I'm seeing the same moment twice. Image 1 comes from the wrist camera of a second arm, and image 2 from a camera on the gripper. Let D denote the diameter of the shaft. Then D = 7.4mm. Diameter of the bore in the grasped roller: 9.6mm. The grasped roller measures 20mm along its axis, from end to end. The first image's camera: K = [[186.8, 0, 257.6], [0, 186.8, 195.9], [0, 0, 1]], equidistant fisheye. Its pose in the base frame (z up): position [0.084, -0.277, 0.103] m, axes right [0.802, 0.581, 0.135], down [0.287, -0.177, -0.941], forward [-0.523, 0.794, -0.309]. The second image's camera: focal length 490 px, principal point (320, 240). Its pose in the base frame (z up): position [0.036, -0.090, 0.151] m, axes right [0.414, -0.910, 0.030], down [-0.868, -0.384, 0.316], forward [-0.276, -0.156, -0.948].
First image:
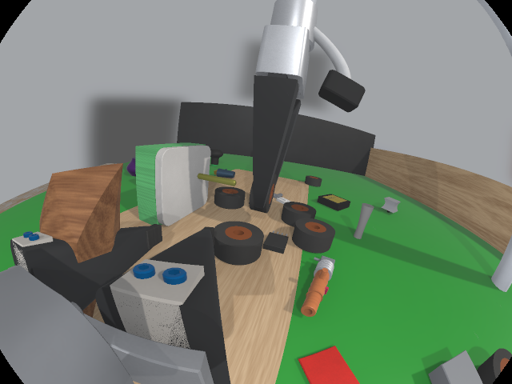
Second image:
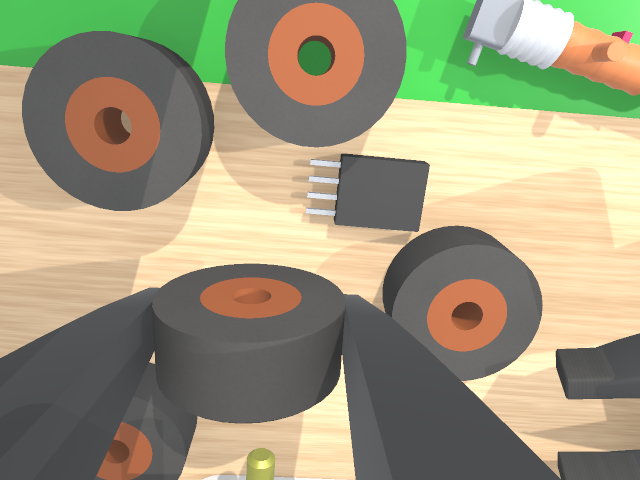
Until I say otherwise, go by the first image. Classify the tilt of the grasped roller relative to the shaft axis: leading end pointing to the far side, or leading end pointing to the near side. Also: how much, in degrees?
2° to the near side
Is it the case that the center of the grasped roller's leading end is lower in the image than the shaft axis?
yes
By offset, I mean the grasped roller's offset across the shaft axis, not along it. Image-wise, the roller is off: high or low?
Low
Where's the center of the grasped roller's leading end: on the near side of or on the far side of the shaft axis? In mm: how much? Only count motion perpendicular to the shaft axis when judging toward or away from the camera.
5.1 mm to the far side
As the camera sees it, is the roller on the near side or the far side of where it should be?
the far side
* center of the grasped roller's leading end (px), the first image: (255, 190)
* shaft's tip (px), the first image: (235, 183)
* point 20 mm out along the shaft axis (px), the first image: (251, 186)
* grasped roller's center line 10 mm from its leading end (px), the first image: (263, 191)
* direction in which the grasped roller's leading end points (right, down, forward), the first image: [-0.96, -0.22, 0.19]
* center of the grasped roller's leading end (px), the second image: (250, 367)
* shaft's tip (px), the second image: (261, 454)
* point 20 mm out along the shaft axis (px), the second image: (264, 389)
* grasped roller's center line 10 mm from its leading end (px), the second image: (251, 331)
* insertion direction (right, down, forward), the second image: [-0.08, 0.95, 0.31]
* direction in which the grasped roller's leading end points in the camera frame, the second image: [-0.05, 0.95, 0.29]
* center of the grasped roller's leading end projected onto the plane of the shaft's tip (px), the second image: (247, 442)
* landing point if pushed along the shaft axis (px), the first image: (236, 186)
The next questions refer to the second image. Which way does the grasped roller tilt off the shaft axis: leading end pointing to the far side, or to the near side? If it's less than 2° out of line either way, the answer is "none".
none
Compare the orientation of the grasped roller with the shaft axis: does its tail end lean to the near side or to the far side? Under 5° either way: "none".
none
